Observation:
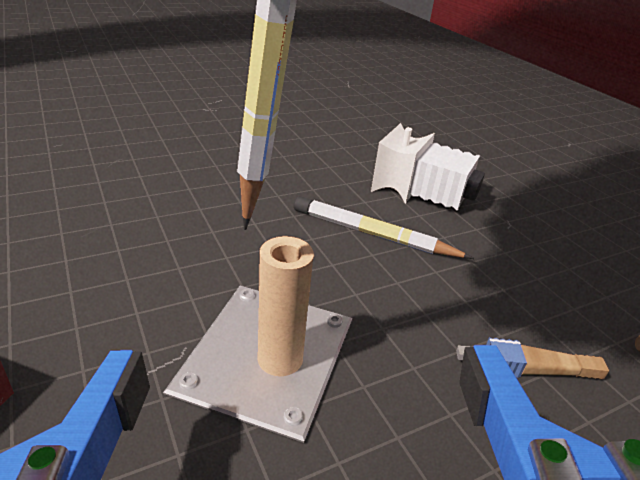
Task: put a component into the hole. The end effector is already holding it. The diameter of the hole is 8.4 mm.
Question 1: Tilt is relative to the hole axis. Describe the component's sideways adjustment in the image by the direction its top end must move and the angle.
Left, 6°
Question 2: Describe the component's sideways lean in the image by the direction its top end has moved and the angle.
Right, 6°
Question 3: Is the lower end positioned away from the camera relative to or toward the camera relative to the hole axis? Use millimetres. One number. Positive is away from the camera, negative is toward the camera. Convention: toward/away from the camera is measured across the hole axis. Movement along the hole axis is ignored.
-5.6
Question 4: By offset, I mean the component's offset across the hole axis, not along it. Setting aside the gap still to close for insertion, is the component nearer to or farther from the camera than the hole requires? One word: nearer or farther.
nearer
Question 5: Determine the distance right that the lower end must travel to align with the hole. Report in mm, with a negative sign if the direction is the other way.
+11.5
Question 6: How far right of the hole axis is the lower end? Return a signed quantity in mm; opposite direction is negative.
-11.5
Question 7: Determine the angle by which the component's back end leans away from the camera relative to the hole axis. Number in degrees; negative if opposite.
-5
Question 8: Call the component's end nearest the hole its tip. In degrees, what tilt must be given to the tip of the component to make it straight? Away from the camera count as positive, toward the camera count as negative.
-5°
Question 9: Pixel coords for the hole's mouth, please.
(286, 252)
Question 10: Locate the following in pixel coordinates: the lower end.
(245, 229)
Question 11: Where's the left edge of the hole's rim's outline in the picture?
(272, 251)
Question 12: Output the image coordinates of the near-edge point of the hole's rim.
(287, 261)
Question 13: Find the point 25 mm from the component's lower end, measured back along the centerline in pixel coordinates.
(256, 145)
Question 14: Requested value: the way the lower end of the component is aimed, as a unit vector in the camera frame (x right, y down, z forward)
[-0.20, 0.75, 0.63]
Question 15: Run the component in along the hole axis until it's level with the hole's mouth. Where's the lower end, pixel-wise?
(245, 263)
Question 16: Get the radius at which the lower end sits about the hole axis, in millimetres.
12.7
